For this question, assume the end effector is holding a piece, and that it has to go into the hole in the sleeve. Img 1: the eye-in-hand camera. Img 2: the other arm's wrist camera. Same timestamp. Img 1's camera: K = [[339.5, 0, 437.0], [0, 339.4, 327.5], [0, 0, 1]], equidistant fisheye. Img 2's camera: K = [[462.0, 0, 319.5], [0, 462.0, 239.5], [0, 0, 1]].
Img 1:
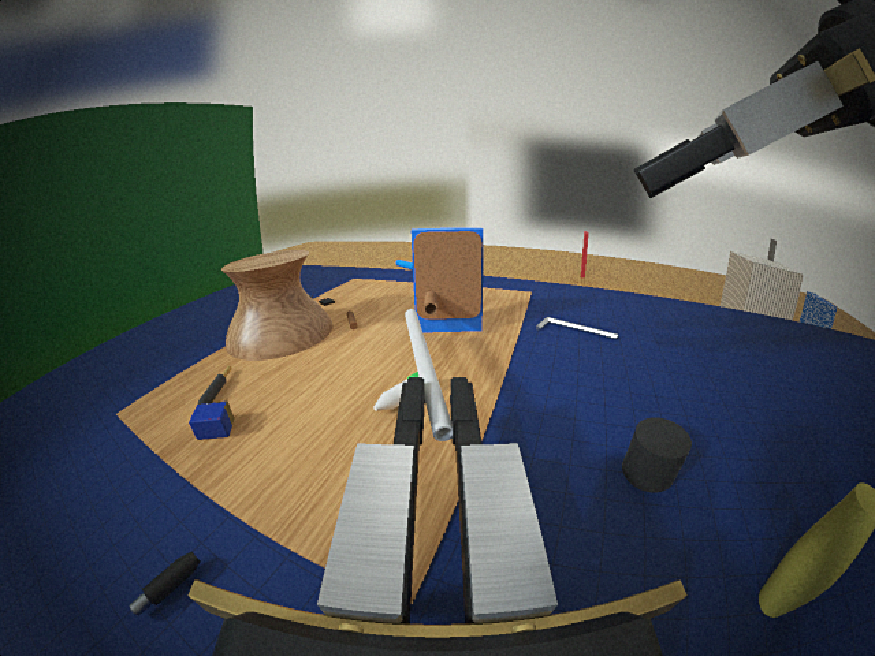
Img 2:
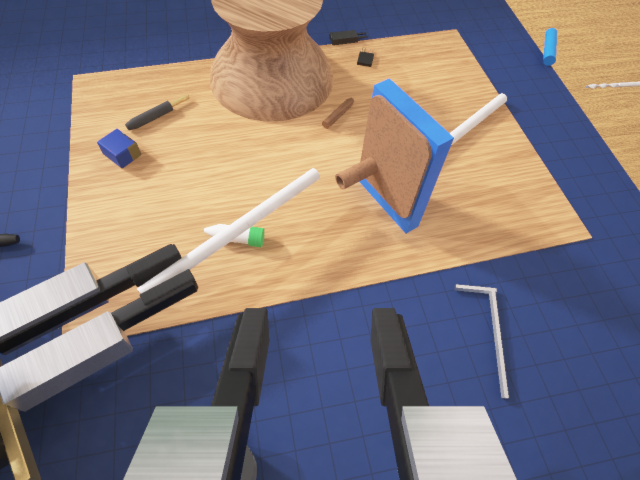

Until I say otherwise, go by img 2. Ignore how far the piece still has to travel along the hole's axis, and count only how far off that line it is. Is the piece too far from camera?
Yes
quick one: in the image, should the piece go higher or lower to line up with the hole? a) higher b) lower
b
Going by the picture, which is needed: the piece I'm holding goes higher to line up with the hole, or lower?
lower
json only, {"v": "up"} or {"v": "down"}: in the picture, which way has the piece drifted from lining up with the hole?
{"v": "up"}
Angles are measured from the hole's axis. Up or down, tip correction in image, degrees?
Down 8°
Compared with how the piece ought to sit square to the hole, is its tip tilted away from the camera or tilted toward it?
Away from the camera
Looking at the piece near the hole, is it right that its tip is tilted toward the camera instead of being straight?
No
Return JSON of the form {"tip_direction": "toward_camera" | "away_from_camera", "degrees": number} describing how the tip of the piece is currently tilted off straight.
{"tip_direction": "away_from_camera", "degrees": 6}
